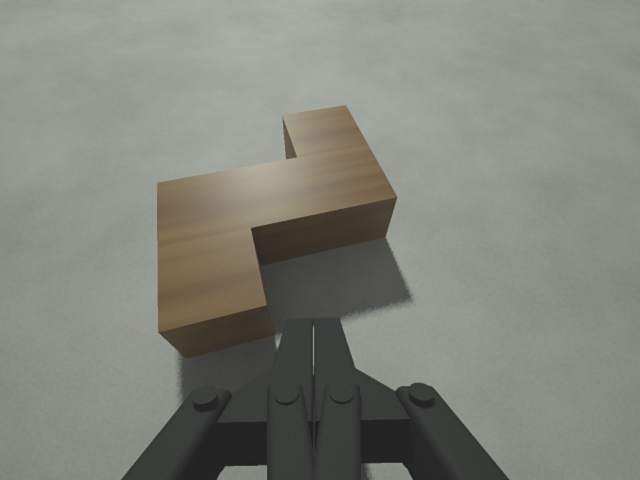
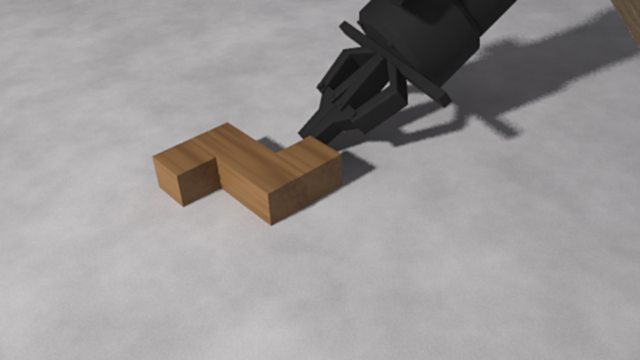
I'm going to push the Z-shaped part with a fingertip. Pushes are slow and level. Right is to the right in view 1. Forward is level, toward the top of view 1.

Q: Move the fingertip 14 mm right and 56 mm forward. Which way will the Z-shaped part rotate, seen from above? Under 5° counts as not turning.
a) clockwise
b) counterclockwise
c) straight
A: b

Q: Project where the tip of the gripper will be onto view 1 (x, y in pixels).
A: [351, 190]

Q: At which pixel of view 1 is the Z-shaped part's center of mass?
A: [278, 211]

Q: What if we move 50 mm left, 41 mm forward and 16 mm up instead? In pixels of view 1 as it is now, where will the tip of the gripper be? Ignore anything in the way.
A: [153, 187]

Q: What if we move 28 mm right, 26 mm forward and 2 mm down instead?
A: [399, 259]

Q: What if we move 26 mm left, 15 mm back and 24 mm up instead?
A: [181, 366]

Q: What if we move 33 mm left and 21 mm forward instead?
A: [211, 270]

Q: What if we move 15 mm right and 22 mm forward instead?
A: [361, 266]
